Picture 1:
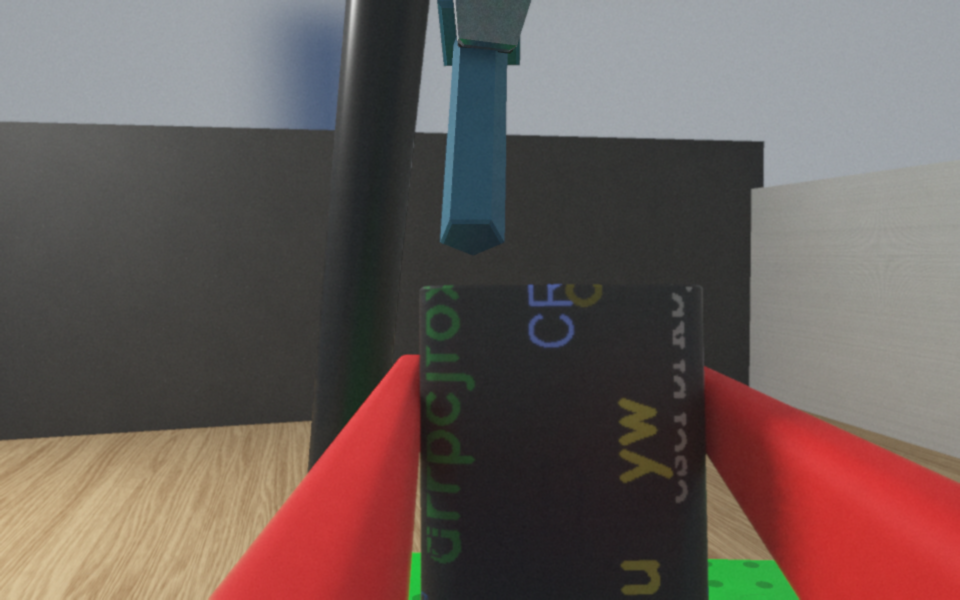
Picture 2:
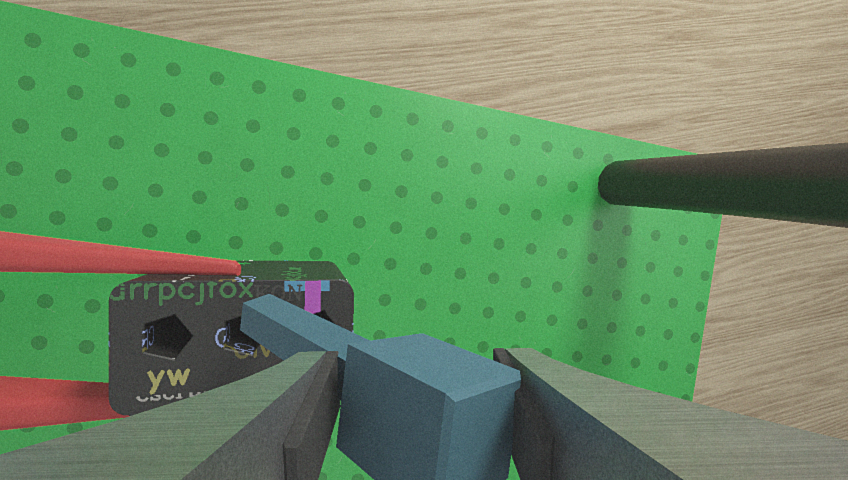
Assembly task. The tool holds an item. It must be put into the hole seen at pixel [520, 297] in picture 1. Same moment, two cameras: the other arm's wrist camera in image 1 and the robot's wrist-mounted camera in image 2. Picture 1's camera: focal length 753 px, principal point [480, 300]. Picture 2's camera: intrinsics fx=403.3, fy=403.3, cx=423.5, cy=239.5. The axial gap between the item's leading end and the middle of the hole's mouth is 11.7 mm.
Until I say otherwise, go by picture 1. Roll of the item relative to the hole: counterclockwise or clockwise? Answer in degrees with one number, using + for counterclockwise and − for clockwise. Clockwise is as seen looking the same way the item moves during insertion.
-5
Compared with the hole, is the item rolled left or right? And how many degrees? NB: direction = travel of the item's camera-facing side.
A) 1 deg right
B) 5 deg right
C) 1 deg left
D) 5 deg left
D
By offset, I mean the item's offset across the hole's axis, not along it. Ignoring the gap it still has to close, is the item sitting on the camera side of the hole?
No
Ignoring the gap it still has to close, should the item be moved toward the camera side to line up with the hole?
Yes
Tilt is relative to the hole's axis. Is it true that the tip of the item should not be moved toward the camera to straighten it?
Yes
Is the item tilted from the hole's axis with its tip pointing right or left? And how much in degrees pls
Left, 1 deg
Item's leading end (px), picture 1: [471, 238]
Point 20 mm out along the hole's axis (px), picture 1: [519, 190]
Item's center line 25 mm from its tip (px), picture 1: [475, 140]
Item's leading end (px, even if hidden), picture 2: [259, 314]
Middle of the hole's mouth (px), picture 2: [245, 334]
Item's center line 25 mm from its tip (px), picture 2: [300, 338]
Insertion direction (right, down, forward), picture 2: [-0.29, -0.05, 0.96]
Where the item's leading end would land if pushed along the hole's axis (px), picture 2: [263, 306]
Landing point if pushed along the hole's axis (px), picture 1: [472, 299]
